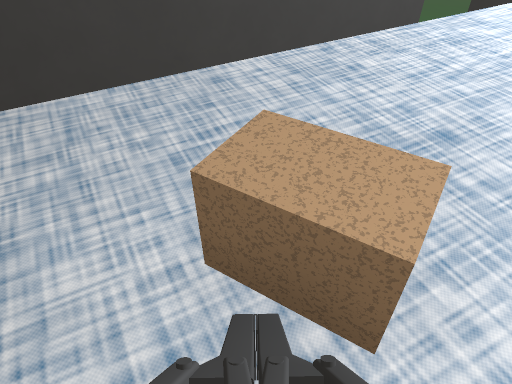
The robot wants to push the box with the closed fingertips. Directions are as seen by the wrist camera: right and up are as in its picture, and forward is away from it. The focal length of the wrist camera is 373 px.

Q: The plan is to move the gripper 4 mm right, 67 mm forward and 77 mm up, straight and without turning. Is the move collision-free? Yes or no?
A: No
